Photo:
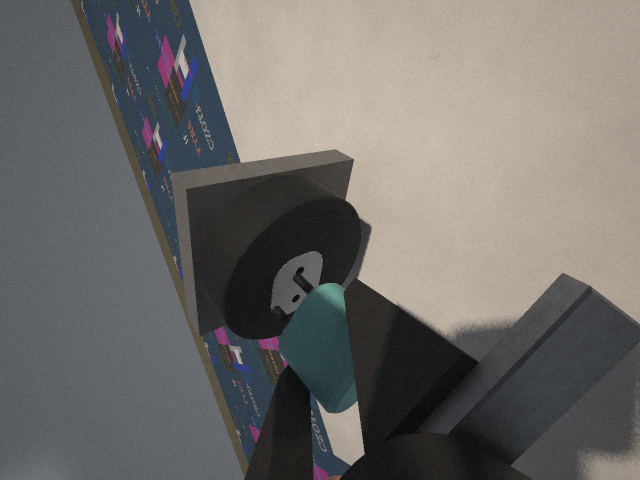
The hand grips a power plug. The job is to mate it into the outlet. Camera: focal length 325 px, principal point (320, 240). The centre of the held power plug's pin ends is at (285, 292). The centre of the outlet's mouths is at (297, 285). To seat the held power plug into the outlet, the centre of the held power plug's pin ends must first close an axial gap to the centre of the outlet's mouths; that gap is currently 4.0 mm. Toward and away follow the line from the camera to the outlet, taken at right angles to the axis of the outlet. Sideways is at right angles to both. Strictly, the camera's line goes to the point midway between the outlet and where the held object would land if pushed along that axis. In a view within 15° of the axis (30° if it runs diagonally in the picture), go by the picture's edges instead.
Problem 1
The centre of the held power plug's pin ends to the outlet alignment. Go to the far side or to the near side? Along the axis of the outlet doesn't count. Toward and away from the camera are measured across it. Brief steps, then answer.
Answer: Tip at (285, 292), outlet at (297, 285)
Gap along the axis ≈ 4.0 mm
Pushed straight in, it lands at (280, 287)
Its miss has a component of 10.4 px to the near side
Scale that way ≈ 1.12 px/mm
Offset = 10.4 / 1.12 = 9.3 mm
Answer: far side

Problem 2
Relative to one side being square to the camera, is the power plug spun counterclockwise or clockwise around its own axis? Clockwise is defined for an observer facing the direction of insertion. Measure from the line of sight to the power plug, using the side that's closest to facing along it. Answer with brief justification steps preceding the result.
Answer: Across its tip, its midline runs from (273, 312) to (298, 272)
Square to the camera, that would run from (267, 310) to (303, 275)
So it's rolled about 24° counterclockwise
Answer: counterclockwise

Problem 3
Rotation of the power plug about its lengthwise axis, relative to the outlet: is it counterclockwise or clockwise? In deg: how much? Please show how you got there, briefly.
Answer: Across its tip, its midline runs from (273, 312) to (298, 272)
Matched to the outlet, that would run from (283, 309) to (287, 274)
So it's rolled about 32° clockwise
Answer: clockwise, 32°

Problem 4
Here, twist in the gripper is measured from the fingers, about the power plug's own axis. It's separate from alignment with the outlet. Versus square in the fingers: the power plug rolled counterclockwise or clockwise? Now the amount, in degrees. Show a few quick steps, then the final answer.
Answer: Across its tip, its midline runs from (273, 312) to (298, 272)
Square in the fingers, that would run from (273, 312) to (298, 272)
So it's rolled about 0°
Answer: 0°

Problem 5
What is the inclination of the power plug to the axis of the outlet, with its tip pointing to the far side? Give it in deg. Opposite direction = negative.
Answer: 0
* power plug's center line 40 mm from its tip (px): (342, 352)
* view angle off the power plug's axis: 57°
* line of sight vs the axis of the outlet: 57°
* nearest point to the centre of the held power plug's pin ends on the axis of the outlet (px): (302, 289)
